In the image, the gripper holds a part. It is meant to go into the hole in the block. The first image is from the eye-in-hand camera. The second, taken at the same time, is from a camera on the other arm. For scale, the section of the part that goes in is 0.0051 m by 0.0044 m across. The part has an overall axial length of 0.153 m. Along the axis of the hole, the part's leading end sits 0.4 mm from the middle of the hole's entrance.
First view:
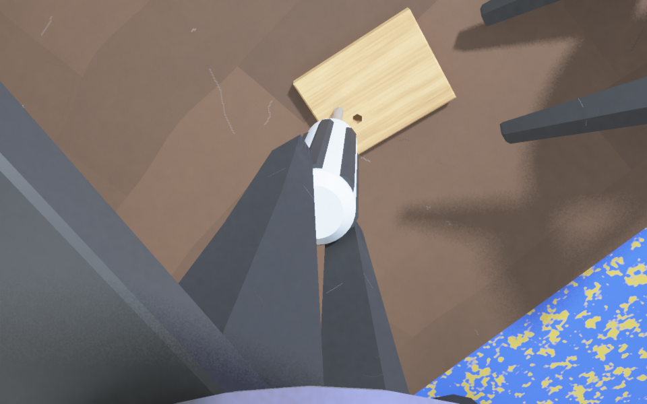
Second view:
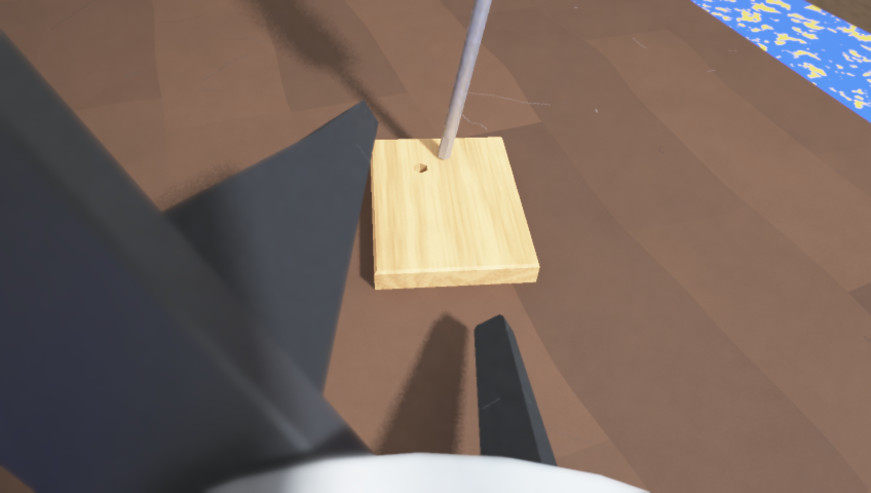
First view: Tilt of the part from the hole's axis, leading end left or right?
right
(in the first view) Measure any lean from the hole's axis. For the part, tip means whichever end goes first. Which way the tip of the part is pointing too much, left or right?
It points too much to the right.
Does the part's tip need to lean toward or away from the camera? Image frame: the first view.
It needs to lean toward the camera.
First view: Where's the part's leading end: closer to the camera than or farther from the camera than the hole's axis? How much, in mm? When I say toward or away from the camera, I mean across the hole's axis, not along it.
6.1 mm closer
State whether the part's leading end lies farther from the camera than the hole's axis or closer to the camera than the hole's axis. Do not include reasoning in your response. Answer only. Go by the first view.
closer
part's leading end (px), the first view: (338, 111)
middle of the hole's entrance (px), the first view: (357, 118)
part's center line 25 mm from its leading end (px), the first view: (336, 119)
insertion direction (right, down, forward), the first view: [-0.01, -0.45, 0.89]
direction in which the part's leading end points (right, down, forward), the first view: [0.07, -0.33, 0.94]
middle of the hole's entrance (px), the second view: (420, 168)
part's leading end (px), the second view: (443, 156)
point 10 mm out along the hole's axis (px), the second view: (421, 145)
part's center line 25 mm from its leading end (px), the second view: (458, 98)
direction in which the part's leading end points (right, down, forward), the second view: [-0.19, 0.68, 0.71]
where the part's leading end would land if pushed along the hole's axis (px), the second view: (443, 157)
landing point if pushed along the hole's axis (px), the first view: (338, 110)
